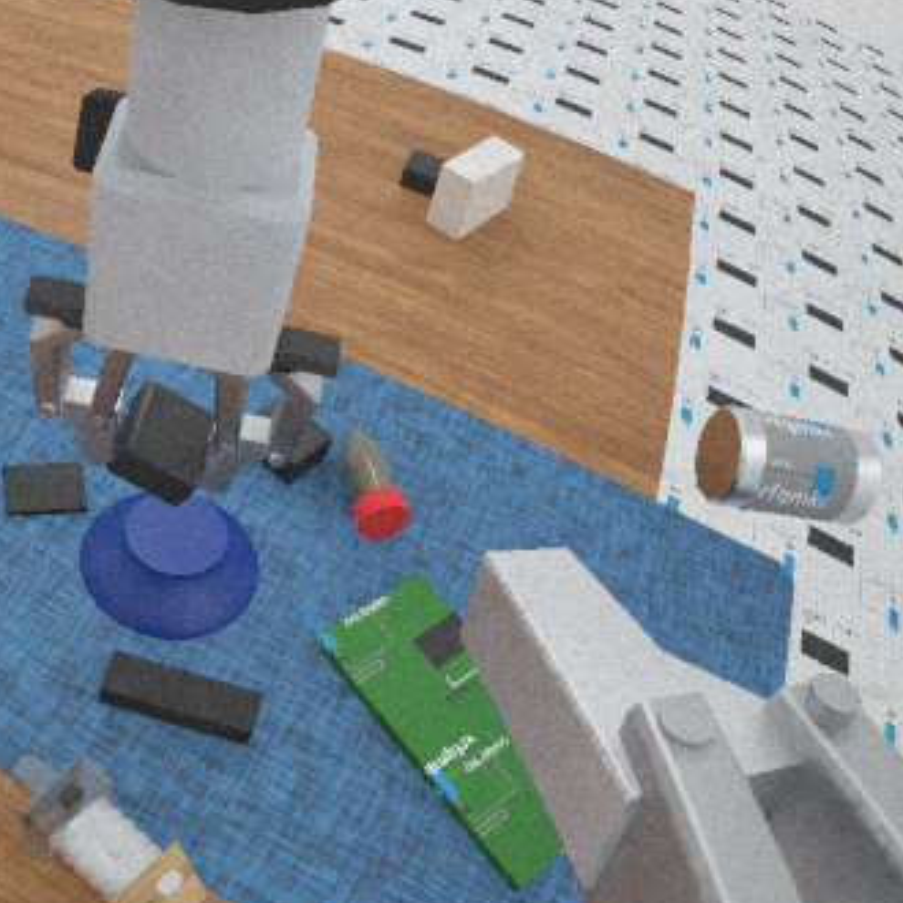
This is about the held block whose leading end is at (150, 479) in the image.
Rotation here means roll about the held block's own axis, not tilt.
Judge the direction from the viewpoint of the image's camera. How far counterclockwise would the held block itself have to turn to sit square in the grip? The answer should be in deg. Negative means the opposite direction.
+21
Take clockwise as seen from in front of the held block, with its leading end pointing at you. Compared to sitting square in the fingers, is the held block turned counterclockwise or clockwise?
Clockwise
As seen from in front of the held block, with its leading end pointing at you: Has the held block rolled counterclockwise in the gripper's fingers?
No
